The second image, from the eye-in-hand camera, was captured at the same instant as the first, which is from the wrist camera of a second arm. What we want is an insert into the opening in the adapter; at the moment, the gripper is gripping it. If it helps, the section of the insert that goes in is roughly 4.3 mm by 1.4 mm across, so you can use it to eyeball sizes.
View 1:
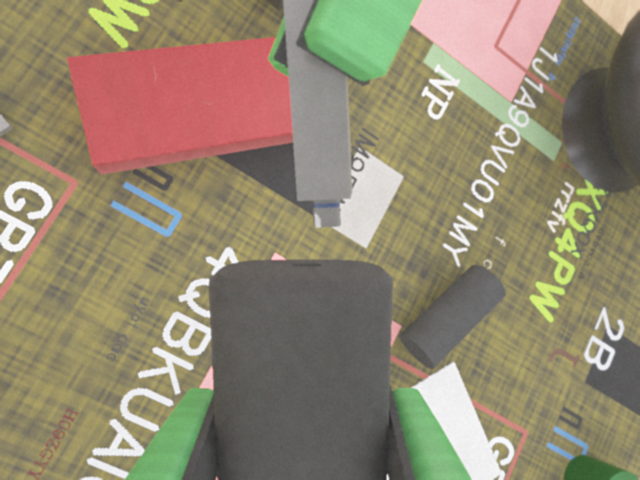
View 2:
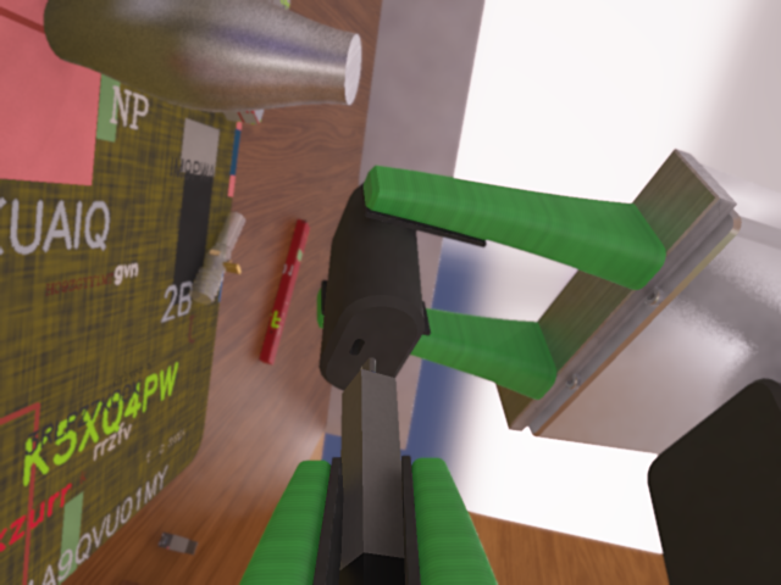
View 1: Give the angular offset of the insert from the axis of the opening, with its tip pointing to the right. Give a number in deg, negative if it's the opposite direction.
3.4
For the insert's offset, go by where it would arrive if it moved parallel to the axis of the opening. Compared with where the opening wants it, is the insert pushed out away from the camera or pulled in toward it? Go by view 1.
Pulled in
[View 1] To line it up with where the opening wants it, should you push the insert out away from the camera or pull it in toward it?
Push out
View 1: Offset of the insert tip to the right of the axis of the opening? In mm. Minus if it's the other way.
3.4
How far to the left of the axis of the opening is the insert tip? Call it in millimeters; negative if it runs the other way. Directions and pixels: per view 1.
-3.4
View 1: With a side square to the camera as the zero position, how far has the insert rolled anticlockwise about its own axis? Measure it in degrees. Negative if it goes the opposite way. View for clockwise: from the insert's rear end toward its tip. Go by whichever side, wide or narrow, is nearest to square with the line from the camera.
-5.8
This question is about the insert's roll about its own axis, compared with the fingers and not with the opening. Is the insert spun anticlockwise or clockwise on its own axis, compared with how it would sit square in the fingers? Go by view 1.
clockwise
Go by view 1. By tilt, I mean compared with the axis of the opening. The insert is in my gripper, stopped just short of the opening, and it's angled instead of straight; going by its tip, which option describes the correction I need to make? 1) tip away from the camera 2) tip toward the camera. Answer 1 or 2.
2
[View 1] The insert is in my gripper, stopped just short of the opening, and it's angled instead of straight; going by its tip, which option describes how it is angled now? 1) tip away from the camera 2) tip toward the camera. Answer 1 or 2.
1
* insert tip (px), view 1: (327, 226)
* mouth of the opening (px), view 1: (306, 264)
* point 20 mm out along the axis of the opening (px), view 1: (306, 141)
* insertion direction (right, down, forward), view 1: [0.00, 0.98, 0.18]
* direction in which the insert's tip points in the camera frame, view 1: [0.06, 0.97, 0.24]
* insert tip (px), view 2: (368, 363)
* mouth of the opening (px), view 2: (357, 347)
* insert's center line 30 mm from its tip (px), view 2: (371, 530)
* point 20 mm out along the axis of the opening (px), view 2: (353, 435)
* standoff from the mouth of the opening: 6.6 mm
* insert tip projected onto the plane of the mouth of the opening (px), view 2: (368, 337)
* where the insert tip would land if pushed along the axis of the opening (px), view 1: (327, 266)
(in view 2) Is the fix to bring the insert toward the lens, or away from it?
Away from the lens, 2.9 mm.
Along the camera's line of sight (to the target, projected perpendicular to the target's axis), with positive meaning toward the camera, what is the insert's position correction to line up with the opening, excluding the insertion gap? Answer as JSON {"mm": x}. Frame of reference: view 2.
{"mm": -2.9}
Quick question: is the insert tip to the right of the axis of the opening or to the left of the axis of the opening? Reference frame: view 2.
right
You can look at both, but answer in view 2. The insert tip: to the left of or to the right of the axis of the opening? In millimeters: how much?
right, 2.2 mm
